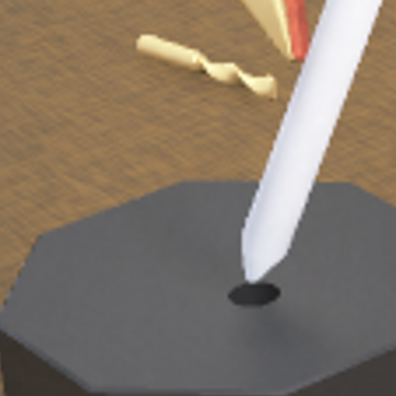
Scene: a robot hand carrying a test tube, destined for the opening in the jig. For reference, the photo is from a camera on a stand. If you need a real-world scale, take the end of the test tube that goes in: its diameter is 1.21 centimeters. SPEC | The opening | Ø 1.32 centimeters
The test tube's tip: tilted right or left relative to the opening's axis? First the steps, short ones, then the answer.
Tip at (251, 279)
50 mm back along its center line: (312, 112)
If it were straight, that would be at (233, 94)
The difference has a component of 77.4 px right
At about 4.15 px/mm, that's 77.4 / 4.15 = 18.7 mm
Its top leans asin(18.7 / 50) = 22° that way, so its tip points left
Final answer: left
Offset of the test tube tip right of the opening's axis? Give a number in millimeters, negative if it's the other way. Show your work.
Tip at (251, 279), opening at (254, 294)
Gap along the axis ≈ 4.9 mm
Pushed straight in, it lands at (252, 296)
Its miss has a component of 1.8 px left
Scale that way ≈ 3.95 px/mm
Offset = 1.8 / 3.95 = 0.5 mm
Final answer: -0.5
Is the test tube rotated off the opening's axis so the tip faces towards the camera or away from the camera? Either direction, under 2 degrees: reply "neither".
away
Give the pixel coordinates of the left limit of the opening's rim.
(228, 296)
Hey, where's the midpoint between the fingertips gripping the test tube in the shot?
(355, 49)
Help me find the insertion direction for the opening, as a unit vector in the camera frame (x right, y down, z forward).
[0.07, 0.81, 0.59]
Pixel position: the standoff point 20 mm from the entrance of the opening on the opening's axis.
(247, 223)
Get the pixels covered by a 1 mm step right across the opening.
3.9
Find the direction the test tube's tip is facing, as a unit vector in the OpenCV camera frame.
[-0.31, 0.71, 0.63]
